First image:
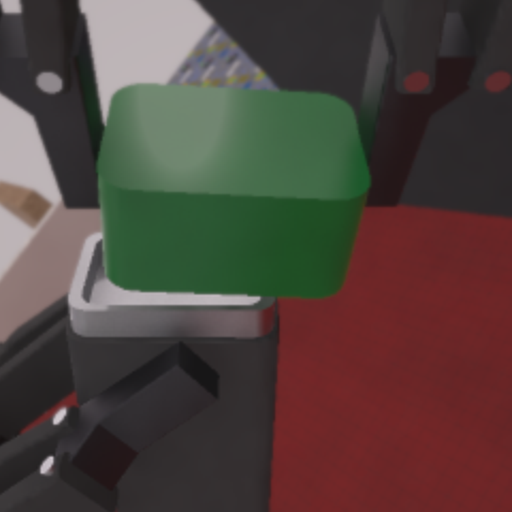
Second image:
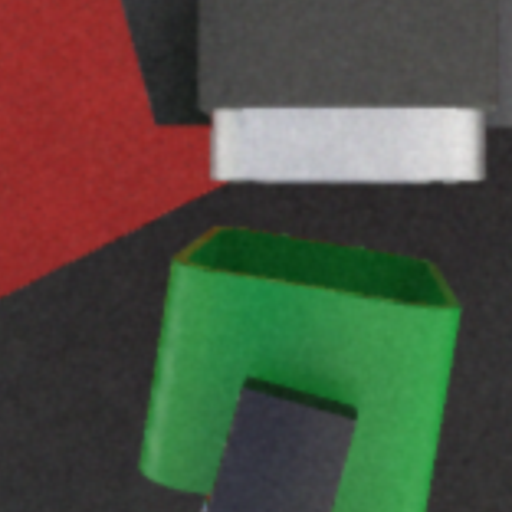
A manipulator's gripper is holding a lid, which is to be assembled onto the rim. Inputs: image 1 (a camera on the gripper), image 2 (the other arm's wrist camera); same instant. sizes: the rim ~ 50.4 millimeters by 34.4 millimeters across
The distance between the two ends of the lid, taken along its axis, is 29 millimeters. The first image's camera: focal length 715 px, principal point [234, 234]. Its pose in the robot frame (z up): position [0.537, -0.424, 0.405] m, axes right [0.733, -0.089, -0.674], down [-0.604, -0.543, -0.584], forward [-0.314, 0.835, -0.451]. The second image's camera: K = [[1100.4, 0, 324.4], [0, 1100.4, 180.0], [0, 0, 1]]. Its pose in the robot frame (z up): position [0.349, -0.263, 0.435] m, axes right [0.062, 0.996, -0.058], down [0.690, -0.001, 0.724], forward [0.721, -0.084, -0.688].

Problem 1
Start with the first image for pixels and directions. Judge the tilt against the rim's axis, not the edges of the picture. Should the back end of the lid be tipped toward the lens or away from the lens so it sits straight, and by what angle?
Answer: Away from the lens, 10°
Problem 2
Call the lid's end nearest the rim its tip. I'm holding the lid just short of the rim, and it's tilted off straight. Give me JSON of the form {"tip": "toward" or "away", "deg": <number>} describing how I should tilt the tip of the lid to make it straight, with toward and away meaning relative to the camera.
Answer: {"tip": "toward", "deg": 10}
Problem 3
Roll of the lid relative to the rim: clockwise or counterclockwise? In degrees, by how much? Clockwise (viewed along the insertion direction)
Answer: Counterclockwise, 1°
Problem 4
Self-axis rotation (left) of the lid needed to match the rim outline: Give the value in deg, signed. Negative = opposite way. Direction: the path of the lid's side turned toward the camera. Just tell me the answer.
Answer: +1
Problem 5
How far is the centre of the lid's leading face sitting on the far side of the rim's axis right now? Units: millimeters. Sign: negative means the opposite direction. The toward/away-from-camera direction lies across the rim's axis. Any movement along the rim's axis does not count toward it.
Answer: -4
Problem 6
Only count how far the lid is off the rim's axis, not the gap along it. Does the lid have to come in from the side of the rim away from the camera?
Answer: No
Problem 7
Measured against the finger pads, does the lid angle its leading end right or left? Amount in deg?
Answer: Left, 4°
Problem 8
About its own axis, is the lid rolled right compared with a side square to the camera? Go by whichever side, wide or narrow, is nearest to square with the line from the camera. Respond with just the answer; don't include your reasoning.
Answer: Yes
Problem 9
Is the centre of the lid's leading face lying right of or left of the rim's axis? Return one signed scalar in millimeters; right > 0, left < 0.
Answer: +13
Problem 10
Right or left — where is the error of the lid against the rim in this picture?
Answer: Right
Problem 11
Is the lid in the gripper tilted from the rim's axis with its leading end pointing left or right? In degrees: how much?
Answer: Left, 3°
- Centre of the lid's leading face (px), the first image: [225, 235]
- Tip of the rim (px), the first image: [175, 268]
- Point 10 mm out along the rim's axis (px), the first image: [173, 235]
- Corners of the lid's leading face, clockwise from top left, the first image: [118, 179], [329, 189], [349, 300], [99, 291]
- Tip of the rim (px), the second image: [345, 180]
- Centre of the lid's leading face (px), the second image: [320, 261]
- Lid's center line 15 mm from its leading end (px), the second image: [305, 355]
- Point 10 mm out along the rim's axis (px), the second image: [345, 250]
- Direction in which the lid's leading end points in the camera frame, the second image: [0.16, -0.98, -0.06]
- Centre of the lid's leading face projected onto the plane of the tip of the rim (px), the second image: [320, 181]
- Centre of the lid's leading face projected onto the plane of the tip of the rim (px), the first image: [225, 276]
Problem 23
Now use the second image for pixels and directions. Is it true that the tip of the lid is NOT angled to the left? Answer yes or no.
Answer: yes
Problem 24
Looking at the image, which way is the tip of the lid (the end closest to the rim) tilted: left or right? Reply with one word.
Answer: right
